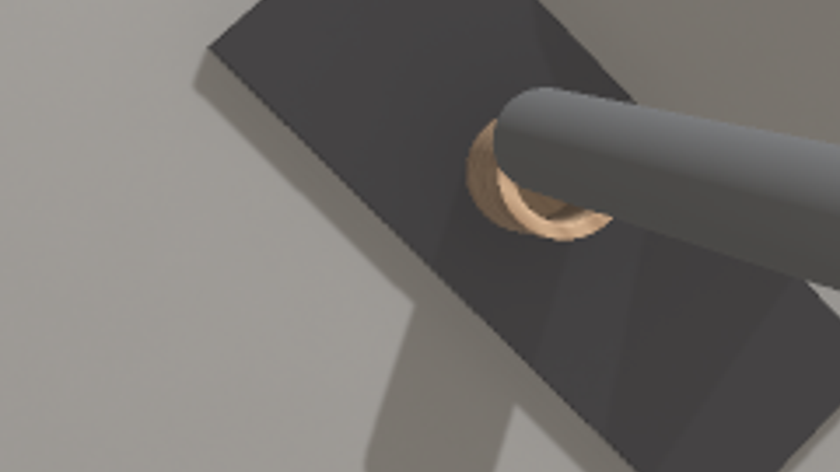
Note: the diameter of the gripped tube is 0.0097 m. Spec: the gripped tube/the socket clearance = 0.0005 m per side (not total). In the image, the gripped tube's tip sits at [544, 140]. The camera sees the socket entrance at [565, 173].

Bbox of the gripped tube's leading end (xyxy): [492, 88, 594, 191]
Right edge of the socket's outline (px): [614, 173]
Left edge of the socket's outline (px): [515, 173]
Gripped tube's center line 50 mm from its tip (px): [758, 195]
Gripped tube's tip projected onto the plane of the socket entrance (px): [475, 140]
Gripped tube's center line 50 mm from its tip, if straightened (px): [682, 139]

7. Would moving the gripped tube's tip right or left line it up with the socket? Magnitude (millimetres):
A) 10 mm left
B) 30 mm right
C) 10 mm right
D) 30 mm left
C

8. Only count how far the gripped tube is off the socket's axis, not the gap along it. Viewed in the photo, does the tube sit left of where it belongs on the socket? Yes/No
Yes

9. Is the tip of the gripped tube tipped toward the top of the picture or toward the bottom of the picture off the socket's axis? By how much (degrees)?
Up, 4.8 degrees

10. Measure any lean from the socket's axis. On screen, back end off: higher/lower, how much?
Lower, 4.8°

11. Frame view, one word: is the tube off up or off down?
up

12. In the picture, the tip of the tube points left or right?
left
